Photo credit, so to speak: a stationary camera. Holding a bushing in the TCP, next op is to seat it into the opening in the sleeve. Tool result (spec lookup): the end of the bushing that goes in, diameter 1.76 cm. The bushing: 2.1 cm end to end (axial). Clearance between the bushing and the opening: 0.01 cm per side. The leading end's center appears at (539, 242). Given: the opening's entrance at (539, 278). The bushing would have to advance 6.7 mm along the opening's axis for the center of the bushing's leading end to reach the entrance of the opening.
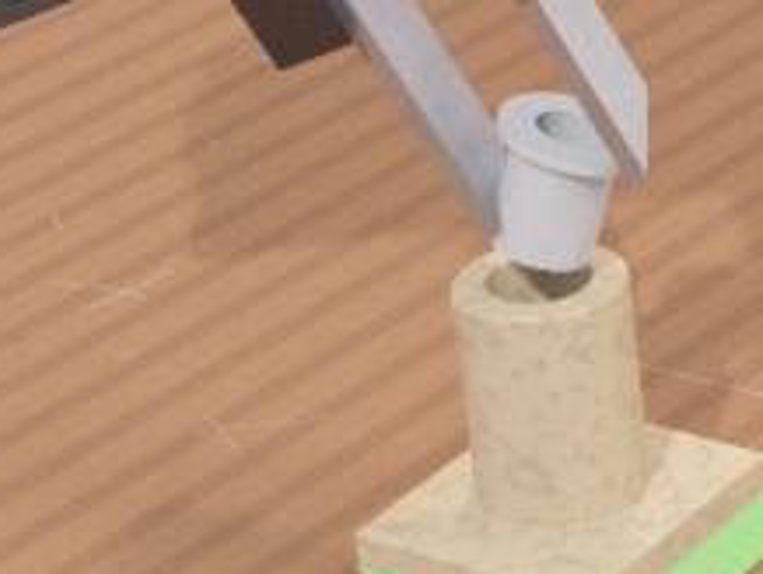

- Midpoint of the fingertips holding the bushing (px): (567, 165)
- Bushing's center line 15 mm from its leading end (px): (561, 163)
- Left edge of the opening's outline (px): (485, 285)
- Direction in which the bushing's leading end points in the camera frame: [-0.22, 0.87, 0.43]
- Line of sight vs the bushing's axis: 62°
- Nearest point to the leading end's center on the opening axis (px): (534, 242)
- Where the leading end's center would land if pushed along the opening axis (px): (543, 279)
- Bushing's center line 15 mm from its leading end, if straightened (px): (529, 159)
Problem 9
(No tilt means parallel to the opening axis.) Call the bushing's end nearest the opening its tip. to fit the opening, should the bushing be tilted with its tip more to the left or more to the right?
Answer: right
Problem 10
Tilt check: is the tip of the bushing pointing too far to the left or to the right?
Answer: left
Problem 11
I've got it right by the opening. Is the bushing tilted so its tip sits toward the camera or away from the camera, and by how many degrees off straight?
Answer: Tip away from the camera, 4°
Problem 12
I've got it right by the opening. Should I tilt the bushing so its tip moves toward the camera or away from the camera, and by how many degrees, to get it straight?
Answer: Tip toward the camera, 4°
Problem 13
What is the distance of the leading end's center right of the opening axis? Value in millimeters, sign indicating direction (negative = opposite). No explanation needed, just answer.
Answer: 0.8
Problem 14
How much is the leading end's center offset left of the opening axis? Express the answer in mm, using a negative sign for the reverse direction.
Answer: -0.8
